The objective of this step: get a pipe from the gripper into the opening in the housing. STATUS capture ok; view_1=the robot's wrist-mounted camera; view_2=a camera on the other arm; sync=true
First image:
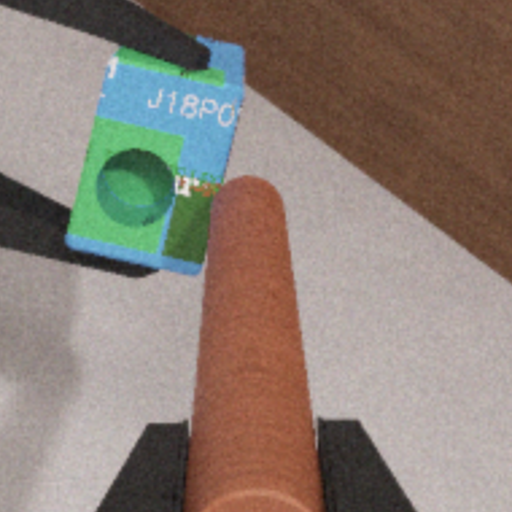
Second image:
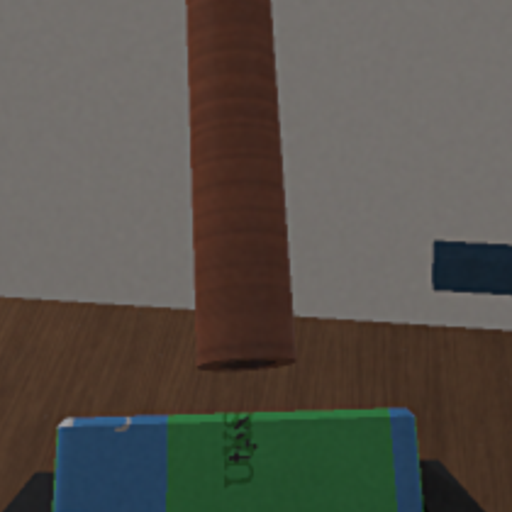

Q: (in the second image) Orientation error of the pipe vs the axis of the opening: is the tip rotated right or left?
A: right
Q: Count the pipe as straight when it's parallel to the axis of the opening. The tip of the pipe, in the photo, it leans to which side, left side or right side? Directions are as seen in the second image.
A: right
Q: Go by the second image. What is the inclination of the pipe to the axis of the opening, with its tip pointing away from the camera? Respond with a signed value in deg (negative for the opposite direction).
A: 0
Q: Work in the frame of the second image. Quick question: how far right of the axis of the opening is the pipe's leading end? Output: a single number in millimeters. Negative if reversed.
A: -4.3
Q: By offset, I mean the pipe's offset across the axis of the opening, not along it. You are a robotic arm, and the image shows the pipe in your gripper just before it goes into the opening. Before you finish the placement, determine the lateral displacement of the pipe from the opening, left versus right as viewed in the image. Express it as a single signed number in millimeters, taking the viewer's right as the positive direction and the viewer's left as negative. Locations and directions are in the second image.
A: -4.3 mm
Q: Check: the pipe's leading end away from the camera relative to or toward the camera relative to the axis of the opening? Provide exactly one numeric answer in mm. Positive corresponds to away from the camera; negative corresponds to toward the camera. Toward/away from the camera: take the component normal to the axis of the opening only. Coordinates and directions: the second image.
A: 25.7
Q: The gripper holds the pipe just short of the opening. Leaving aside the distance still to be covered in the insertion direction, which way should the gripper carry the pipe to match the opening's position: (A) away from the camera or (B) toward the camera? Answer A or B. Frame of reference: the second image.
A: B
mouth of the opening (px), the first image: (135, 188)
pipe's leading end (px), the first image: (247, 212)
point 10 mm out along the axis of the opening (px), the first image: (131, 201)
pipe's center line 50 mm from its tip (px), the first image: (249, 290)
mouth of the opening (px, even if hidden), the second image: (276, 420)
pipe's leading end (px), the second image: (246, 364)
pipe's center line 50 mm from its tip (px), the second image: (232, 80)
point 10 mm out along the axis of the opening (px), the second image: (274, 344)
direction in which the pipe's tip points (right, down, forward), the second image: [0.06, 0.89, -0.46]
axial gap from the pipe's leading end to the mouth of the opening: 10.8 mm
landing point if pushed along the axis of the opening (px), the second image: (248, 436)
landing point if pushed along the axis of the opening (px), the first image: (247, 197)
